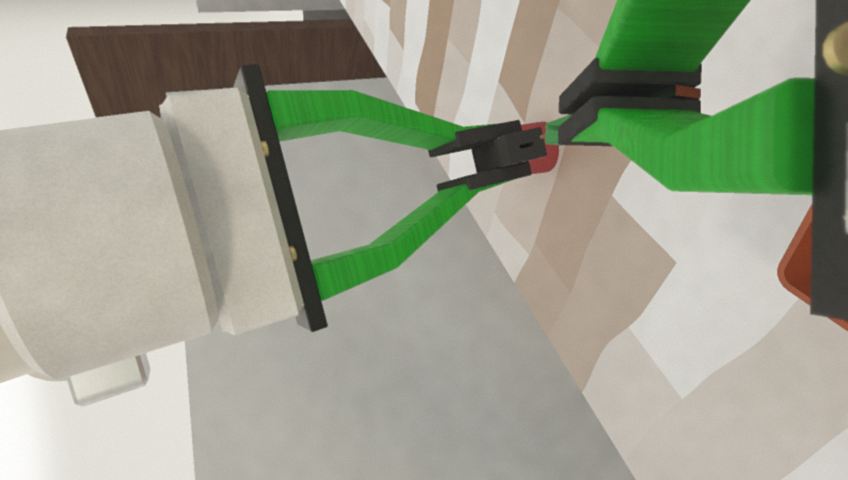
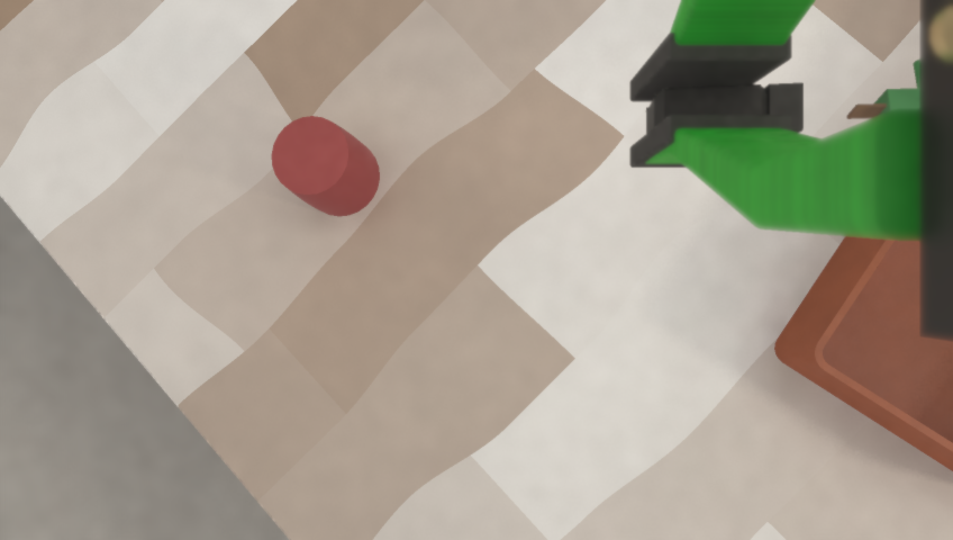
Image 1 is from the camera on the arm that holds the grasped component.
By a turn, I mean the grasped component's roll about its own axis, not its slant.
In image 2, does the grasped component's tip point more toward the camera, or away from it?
Toward

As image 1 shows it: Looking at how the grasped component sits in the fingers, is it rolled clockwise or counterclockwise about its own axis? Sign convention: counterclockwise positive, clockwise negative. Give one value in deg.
0

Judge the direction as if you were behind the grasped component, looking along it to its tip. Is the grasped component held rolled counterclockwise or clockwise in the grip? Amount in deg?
0°
